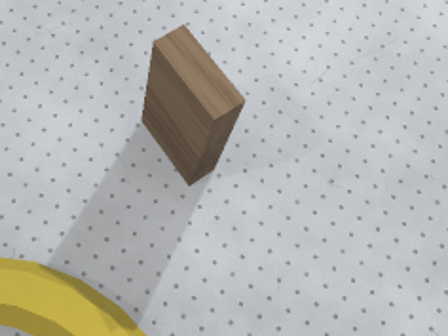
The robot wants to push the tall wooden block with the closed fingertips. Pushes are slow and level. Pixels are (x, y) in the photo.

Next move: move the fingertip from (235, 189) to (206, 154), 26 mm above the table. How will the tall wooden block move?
It slides along with almost no turn.
